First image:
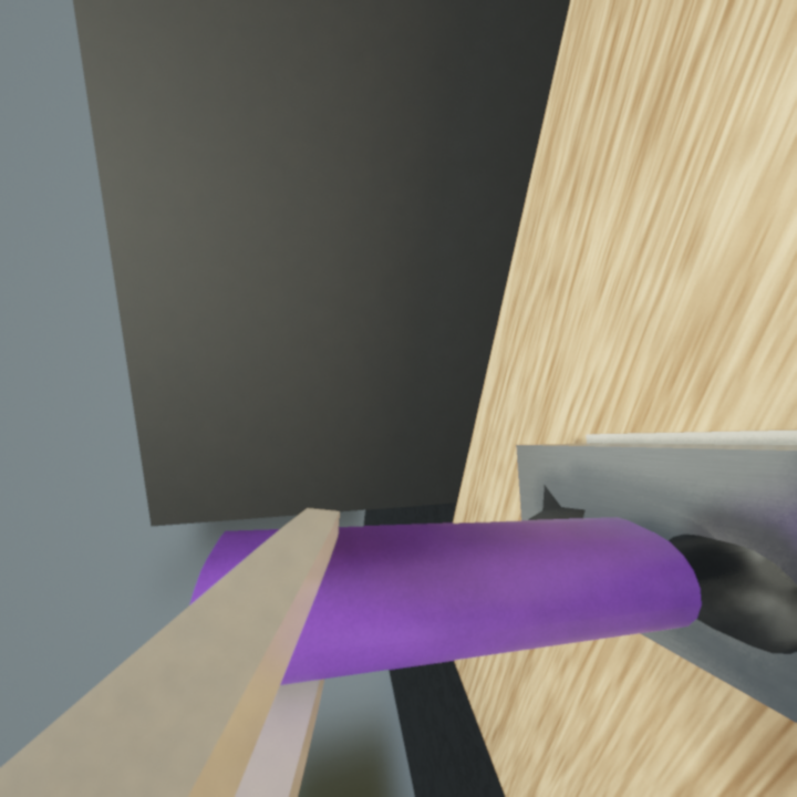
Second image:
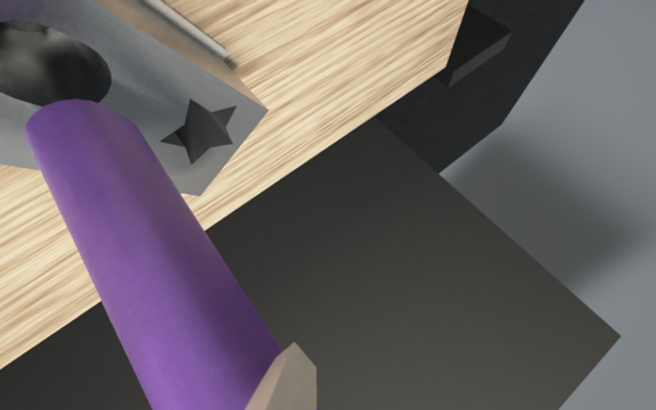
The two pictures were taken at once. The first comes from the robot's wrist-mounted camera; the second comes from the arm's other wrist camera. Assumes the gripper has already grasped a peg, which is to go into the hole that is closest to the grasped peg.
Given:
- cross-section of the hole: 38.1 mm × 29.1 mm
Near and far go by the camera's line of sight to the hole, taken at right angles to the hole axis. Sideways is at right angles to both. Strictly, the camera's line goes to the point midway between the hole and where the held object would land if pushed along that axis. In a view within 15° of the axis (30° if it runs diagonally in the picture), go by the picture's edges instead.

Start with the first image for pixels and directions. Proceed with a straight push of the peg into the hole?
Not yet. Swing the peg's tail end 3.4° down in the image, pivoting on its tip. Turn it 11.4° counterclockwise, as seen from its tail end. Shift the peg 9.4 mm down in the image and 3.1 mm toward the camera. Then slide it straight in.

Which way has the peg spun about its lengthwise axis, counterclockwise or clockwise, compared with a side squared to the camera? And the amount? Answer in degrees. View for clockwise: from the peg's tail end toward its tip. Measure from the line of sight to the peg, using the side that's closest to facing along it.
clockwise, 34.2°
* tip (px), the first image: (638, 566)
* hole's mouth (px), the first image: (723, 587)
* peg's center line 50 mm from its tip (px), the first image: (499, 578)
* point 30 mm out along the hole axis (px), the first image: (655, 602)
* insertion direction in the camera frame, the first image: [0.96, 0.03, 0.28]
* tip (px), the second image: (89, 137)
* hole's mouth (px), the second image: (50, 71)
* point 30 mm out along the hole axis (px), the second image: (79, 122)
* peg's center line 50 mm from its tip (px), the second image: (152, 249)
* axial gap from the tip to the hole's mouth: 26.1 mm
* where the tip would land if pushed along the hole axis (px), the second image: (65, 94)
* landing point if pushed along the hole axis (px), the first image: (694, 557)
